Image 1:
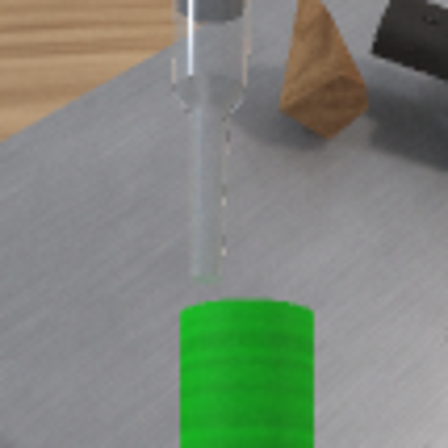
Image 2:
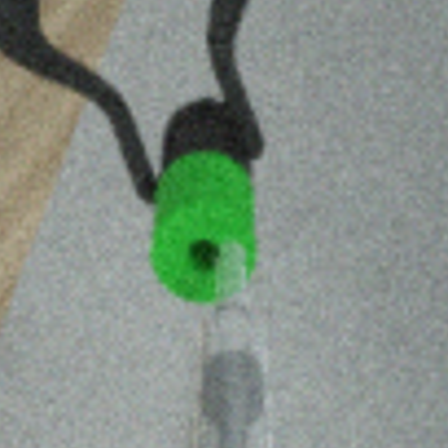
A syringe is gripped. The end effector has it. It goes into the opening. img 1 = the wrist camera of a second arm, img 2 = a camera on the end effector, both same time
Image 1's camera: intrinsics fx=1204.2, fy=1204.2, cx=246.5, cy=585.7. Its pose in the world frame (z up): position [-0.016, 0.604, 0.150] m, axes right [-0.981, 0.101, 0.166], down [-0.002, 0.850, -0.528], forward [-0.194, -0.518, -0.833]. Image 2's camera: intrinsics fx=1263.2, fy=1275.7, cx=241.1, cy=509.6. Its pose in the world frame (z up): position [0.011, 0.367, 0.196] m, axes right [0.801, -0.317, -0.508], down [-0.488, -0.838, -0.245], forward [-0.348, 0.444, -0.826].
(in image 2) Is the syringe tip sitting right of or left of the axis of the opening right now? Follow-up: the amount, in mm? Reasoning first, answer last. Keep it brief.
Tip at (231, 253), opening at (203, 255)
Gap along the axis ≈ 4.7 mm
Pushed straight in, it lands at (231, 240)
Its miss has a component of 27.7 px right
Scale that way ≈ 6.15 px/mm
Offset = 27.7 / 6.15 = 4.5 mm
Answer: Right, 4.5 mm

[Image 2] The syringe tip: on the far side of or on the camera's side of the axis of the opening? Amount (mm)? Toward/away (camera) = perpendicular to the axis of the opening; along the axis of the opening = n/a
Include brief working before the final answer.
Image 2: tip at (231, 253), opening at (203, 255)
Image 1: tip at (206, 279), opening at (247, 316)
Let g be the gap along the axis, d the offset away from image 2's camera, and s the offset to the right in image 2
s ≈ 4.5 mm
In image 2 it looks -0.5 mm out along the axis: 0.42 g + 0.91 d - 0.02 s = -0.5
In image 1 it looks 4.6 mm out along the axis: 0.97 g - 0.21 d - 0.11 s = 4.6
Solving: g = 4.7 mm, d = -2.6 mm
Answer: Camera's side, 2.6 mm

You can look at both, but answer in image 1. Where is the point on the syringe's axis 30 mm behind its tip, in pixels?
(210, 50)

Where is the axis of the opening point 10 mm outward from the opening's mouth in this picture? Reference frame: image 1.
(247, 238)

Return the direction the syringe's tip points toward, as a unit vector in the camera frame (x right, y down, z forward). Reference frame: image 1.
[-0.02, 1.00, -0.05]

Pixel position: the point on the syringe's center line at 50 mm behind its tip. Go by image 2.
(233, 437)

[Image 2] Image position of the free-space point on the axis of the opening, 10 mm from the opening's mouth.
(202, 283)

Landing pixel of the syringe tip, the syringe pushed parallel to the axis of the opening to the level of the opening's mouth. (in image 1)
(206, 315)
